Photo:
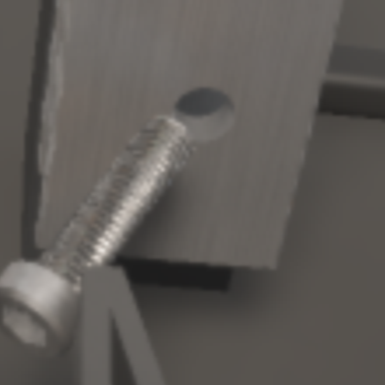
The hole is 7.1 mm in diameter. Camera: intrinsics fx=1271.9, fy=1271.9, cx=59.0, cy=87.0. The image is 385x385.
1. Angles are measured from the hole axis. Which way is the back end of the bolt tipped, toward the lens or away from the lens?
Away from the lens

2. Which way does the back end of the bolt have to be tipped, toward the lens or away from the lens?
Toward the lens

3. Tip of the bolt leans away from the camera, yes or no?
No

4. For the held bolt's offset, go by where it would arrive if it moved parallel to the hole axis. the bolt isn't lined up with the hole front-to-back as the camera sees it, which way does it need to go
back, away from the camera

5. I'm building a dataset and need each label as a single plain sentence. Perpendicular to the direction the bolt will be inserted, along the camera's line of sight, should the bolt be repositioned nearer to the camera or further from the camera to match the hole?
It should be repositioned further from the camera.

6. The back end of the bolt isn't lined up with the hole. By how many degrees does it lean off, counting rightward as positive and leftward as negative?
-35.5°

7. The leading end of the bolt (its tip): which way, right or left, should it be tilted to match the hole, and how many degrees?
Left, 35.5°

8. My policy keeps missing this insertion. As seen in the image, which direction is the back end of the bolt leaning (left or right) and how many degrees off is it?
Left, 35.5 degrees

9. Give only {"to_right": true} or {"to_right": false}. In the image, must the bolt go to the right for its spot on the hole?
{"to_right": true}
